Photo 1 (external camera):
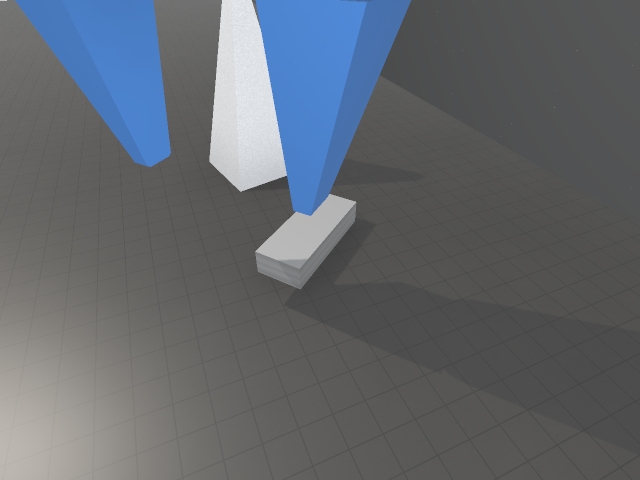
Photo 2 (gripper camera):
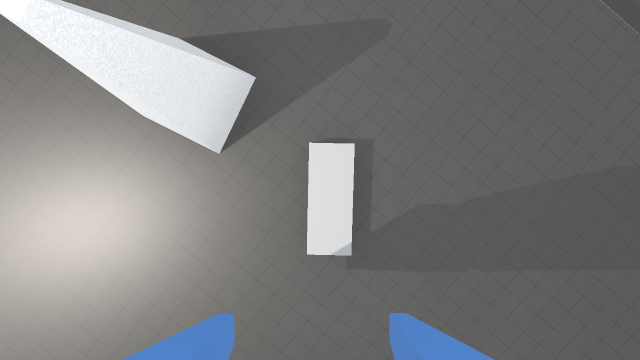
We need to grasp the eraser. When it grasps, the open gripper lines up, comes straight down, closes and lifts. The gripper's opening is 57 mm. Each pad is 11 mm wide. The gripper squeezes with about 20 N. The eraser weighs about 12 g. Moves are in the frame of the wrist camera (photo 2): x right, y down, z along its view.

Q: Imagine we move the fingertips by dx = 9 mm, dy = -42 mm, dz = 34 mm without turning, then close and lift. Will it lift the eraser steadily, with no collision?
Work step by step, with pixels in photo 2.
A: Open fingertips: (272, 205) and (393, 204)
Their height above the table: 18 mm
Way in: clear.
Between the pads: nothing. They close 6 mm short of it.
Answer: No
